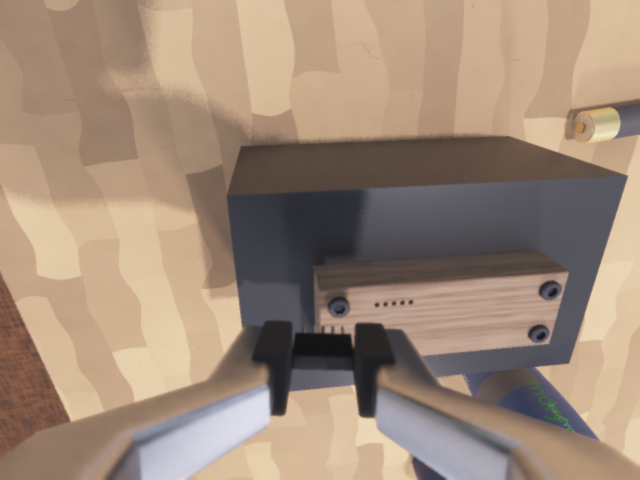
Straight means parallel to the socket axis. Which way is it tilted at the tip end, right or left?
right
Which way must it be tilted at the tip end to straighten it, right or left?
left
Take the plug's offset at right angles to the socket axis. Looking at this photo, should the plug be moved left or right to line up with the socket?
It should be moved right.
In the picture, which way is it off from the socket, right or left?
left
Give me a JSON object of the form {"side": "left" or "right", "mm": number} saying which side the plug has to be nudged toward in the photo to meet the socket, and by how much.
{"side": "right", "mm": 20.7}
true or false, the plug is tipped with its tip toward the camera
false
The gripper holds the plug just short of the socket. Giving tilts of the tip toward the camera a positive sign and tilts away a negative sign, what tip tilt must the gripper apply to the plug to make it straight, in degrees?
+15°
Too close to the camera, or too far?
Too close.
